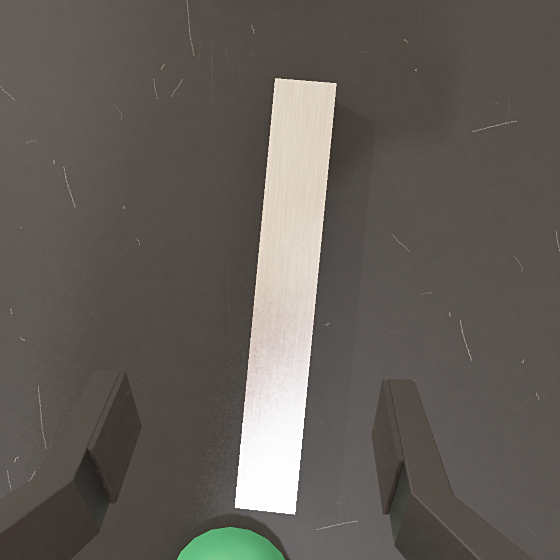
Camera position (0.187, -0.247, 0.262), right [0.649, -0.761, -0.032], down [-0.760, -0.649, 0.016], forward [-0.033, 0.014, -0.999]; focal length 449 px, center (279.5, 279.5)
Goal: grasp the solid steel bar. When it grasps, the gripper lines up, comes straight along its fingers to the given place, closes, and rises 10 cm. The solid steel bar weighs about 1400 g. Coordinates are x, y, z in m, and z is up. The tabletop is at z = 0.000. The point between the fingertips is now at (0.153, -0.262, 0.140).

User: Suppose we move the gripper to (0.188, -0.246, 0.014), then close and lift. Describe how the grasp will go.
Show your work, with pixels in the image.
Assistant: Open fingertips: (235, 270) and (354, 273)
Their height above the table: 0.014 m
Way in: clear.
The fingers overlap it by 0.019 m from their tips.
Width at the pads: 0.033 m
Once gripped, the pads press on it head-on.
Weight: about 1400 g
Center of mass: (285, 296)
The pads can hold that.
Answer: It's held firmly, and lifts cleanly.
